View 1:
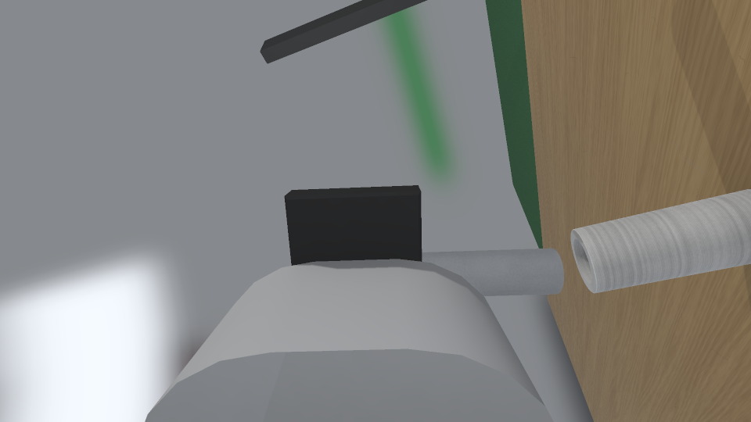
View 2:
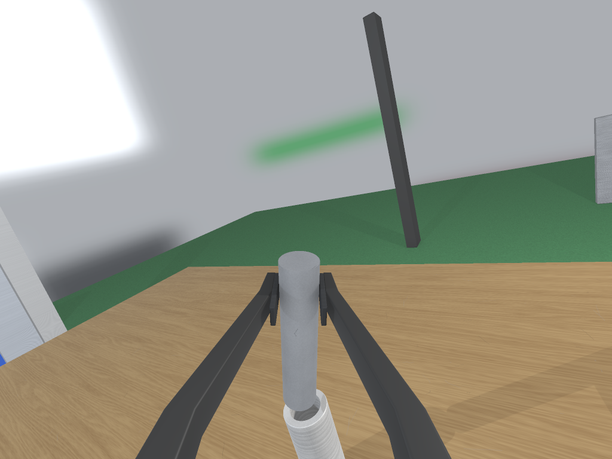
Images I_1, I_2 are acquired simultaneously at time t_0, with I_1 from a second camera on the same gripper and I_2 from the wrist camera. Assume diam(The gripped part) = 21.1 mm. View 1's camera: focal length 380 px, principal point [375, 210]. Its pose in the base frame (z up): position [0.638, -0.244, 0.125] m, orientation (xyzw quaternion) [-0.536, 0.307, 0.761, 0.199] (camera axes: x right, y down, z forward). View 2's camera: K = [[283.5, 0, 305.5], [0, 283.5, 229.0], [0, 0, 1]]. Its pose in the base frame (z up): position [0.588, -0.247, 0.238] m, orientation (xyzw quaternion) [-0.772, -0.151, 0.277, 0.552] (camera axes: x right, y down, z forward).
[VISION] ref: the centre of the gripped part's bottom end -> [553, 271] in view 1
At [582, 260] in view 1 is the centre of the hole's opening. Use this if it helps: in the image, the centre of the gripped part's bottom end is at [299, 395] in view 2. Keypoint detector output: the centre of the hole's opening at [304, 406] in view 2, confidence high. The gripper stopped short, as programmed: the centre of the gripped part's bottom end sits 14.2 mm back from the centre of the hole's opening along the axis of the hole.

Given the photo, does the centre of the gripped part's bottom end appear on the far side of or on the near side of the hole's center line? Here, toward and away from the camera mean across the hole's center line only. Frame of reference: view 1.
near side

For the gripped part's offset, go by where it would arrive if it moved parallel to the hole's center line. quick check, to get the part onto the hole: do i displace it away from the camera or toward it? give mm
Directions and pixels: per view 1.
away from the camera, 5 mm

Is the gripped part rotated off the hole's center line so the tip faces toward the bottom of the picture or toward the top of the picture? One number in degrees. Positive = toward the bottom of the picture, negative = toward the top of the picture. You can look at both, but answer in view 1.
10

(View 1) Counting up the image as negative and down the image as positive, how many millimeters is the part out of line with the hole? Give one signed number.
+2 mm

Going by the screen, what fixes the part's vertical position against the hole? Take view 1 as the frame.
Bring it higher

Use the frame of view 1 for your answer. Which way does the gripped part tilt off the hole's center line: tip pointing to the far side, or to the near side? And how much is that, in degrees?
far side, 15°
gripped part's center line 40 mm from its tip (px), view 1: [466, 273]
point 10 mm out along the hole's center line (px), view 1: [559, 265]
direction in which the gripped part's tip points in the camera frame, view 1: [1.00, -0.04, -0.03]
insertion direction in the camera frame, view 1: [0.94, -0.26, -0.24]
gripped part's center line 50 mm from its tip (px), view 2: [299, 334]
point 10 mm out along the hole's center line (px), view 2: [300, 394]
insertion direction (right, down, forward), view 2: [0.26, 0.94, 0.24]
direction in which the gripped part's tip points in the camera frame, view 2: [-0.01, 0.92, 0.39]
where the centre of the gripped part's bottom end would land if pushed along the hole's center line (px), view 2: [305, 412]
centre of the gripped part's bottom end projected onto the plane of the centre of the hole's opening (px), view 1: [586, 264]

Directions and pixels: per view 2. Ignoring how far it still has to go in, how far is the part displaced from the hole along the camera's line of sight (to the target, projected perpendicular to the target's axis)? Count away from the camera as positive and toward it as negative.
-5 mm

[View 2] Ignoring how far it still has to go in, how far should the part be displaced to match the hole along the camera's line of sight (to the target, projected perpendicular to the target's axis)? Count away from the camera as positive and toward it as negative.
+5 mm
